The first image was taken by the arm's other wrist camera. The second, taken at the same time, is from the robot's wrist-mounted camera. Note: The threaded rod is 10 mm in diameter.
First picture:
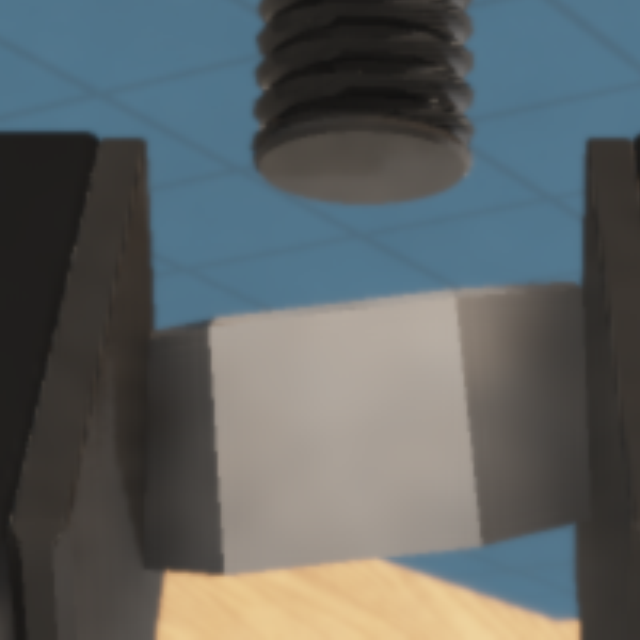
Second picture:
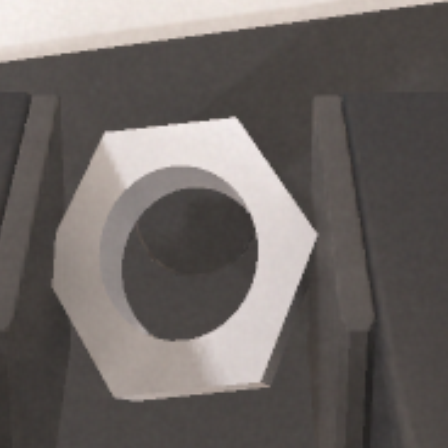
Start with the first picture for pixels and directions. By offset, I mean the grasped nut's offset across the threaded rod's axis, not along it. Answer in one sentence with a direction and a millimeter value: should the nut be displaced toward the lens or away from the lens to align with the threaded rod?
It should be displaced 3 mm away from the lens.
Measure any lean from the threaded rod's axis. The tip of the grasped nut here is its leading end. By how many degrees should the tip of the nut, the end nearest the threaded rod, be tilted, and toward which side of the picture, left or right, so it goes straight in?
7° to the right
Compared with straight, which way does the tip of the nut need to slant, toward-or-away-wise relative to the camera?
Away from the camera
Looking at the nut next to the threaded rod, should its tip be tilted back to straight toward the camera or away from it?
Its tip should be tilted back away from the camera.
